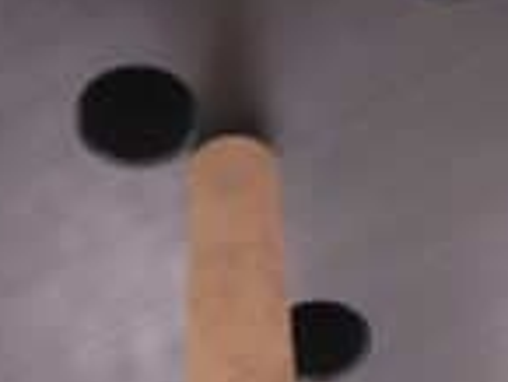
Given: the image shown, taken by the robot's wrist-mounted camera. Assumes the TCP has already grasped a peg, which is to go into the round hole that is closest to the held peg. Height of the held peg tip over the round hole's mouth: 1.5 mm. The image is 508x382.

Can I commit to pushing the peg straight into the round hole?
No. Move the peg 9.1 mm to the left and 5.2 mm toward the viewer. Then slide it straight in.
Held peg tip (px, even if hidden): [233, 169]
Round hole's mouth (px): [137, 118]
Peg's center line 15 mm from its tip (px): [237, 269]
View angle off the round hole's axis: 34°
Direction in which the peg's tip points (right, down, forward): [-0.04, -0.55, 0.83]
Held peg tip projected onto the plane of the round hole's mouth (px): [232, 160]
